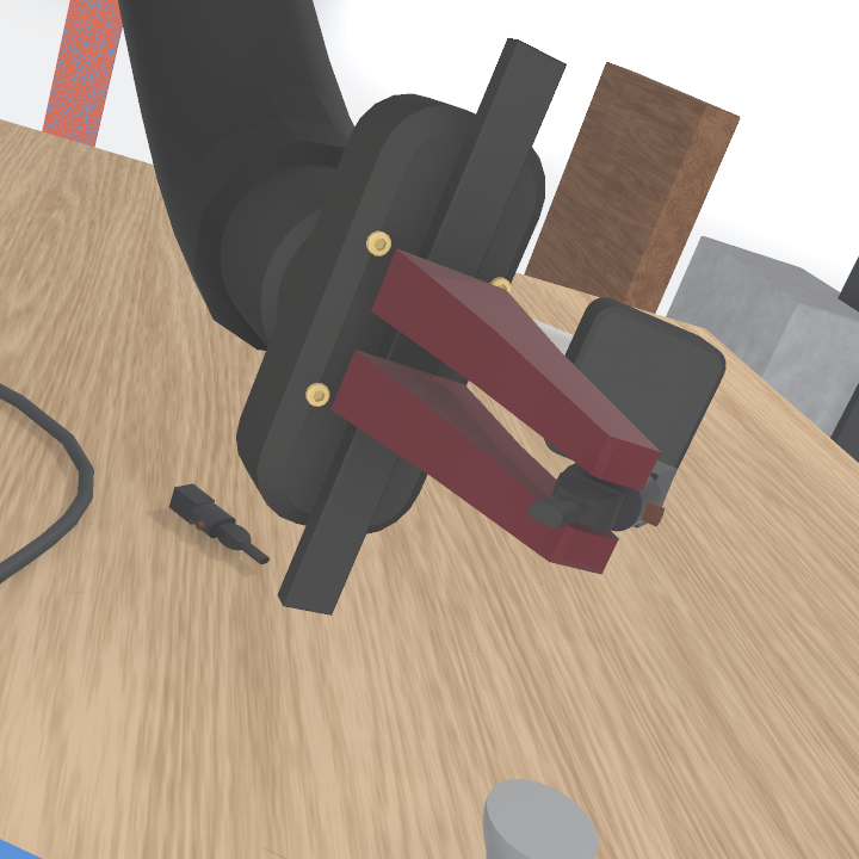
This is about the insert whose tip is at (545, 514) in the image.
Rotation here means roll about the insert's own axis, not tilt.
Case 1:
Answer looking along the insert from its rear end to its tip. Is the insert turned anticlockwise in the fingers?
no
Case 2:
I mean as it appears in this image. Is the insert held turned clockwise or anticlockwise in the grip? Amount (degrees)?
4° anticlockwise
